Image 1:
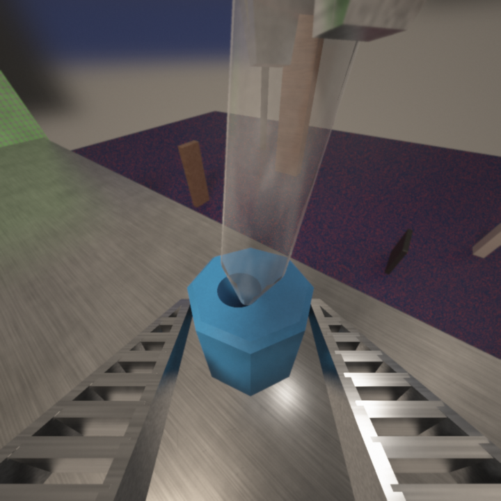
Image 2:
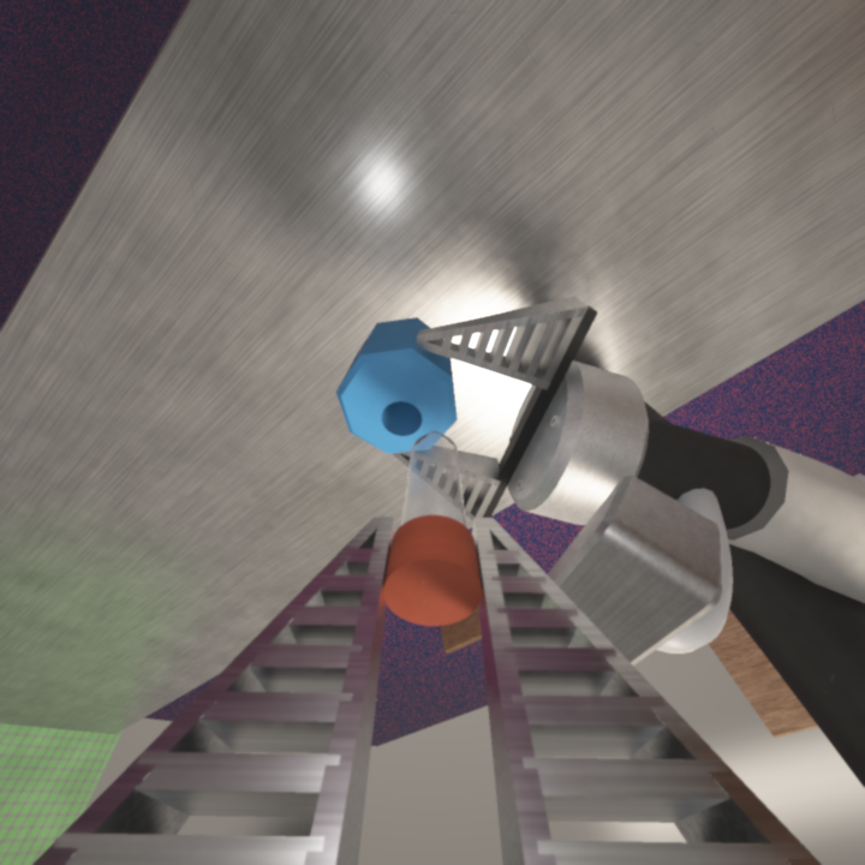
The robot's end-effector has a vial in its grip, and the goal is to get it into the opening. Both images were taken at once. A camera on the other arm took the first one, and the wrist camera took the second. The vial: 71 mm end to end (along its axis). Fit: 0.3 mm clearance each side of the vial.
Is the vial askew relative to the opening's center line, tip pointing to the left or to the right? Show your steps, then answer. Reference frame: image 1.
Tip at (247, 299)
50 mm back along its center line: (287, 76)
If it were straight, that would be at (242, 71)
The difference has a component of 45.7 px to the right
At about 7.12 px/mm, that's 45.7 / 7.12 = 6.4 mm
Its rear end leans asin(6.4 / 50) = 7° that way, so its tip points to the left
Answer: left

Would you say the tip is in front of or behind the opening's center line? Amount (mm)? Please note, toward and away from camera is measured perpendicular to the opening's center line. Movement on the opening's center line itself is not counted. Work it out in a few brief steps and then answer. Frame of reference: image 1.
Image 1: tip at (247, 299), opening at (239, 288)
Image 2: tip at (434, 435), opening at (401, 419)
Let g be the gap along the axis, d the offset away from image 1's camera, and s the offset to the right in image 1
s ≈ 2.5 mm
In image 1 it looks -3.3 mm out along the axis: 0.64 g + 0.77 d - 0.02 s = -3.3
In image 2 it looks 13.7 mm across the axis (right is positive): -1.0 d = 13.7
Solving: g = 11.4 mm, d = -13.7 mm
Answer: 13.7 mm in front

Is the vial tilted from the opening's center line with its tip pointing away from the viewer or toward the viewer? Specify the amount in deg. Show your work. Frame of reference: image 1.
If it were straight, the vial would be seen about 37° from end-on
It's seen about 39° from end-on
Its rear end leans 39 - 37 = 2° away from the viewer, so its tip points toward the viewer
Answer: 2 degrees toward
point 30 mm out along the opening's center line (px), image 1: (235, 221)
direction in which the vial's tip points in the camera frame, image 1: [-0.13, 0.79, 0.60]
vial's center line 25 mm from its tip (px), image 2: (434, 469)
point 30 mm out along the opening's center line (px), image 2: (394, 465)
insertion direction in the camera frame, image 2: [0.01, -0.56, 0.83]
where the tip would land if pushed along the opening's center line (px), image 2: (434, 419)
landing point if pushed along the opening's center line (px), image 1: (247, 320)

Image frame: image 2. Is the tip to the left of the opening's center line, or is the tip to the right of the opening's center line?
right
